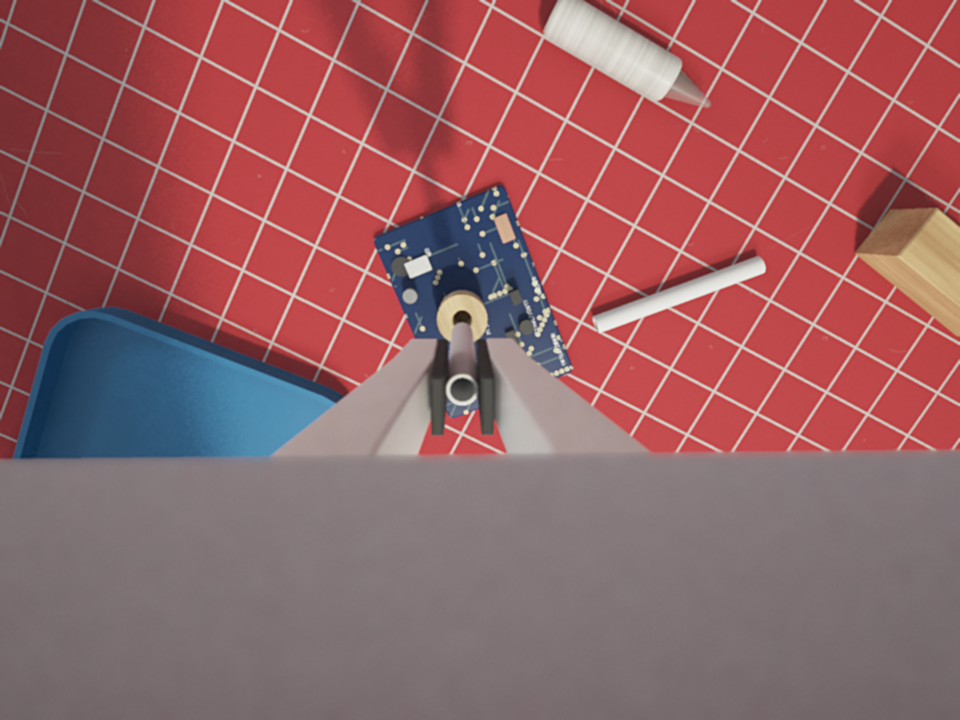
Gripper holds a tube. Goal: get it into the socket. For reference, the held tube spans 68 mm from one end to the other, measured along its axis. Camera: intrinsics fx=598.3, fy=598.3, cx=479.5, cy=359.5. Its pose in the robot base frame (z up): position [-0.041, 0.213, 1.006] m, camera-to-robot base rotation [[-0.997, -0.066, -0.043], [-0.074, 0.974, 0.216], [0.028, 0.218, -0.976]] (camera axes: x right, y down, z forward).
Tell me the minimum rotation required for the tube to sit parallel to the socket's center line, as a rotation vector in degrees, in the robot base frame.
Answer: [0, 0, 0]
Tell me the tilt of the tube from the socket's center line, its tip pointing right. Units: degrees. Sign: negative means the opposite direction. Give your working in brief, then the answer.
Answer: Tip at (462, 333)
50 mm back along its center line: (462, 369)
If it were straight, that would be at (461, 369)
The difference has a component of 0.5 px right
At about 4.16 px/mm, that's 0.5 / 4.16 = 0.1 mm
Its back end leans asin(0.1 / 50) = 0° that way
Answer: 0
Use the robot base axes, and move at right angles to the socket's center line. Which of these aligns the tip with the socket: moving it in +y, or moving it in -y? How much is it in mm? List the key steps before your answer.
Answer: Move right ≈ 0.0 mm, along [-1.00, -0.07, 0.00]
Move down in the image ≈ 0.1 mm, along [-0.07, 1.00, 0.00]
y: 0.0 × -0.07 + 0.1 × 1.0 = 0.1 mm
Answer: 0.1 mm +y
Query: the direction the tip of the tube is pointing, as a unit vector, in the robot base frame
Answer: [0.00, 0.00, -1.00]
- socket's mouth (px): (462, 319)
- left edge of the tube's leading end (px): (451, 333)
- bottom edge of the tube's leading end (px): (462, 343)
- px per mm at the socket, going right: 2.7
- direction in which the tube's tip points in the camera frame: [-0.03, -0.22, 0.98]
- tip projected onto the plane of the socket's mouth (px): (462, 319)
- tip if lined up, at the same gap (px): (462, 333)
